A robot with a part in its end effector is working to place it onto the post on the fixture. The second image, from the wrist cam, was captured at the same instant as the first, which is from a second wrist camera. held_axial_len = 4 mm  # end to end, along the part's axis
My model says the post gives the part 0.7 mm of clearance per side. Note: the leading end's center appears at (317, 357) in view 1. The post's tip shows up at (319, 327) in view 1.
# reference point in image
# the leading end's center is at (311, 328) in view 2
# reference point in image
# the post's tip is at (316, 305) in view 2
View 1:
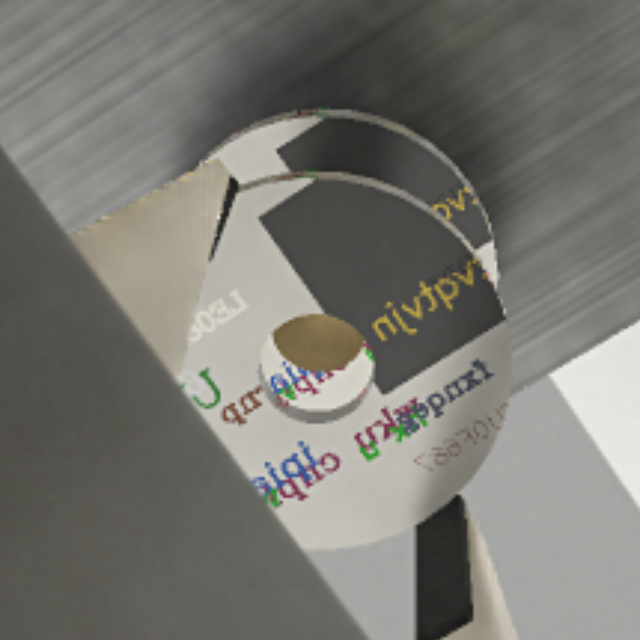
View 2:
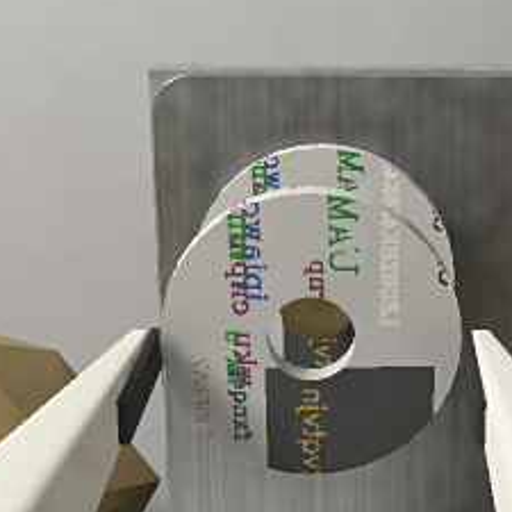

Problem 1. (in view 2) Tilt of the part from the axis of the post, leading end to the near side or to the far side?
Near side

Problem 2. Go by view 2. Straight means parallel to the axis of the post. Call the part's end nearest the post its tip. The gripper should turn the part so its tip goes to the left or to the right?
So the tip goes to the right.

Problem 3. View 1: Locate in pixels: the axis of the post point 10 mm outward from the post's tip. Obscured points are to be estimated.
(313, 360)

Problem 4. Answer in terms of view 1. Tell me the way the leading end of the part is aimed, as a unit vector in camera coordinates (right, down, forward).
[-0.02, -0.26, 0.96]

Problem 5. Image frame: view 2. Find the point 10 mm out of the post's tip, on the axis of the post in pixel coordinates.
(311, 325)

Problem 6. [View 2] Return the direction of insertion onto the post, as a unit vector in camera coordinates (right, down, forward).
[0.03, -0.27, 0.96]

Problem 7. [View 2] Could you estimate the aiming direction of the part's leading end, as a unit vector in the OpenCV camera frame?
[-0.02, -0.33, 0.94]

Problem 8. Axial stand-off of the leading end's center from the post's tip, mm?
10 mm

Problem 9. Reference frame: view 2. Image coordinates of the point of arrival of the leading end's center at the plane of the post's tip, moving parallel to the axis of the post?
(316, 308)

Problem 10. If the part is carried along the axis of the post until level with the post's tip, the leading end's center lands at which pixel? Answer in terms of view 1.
(322, 325)
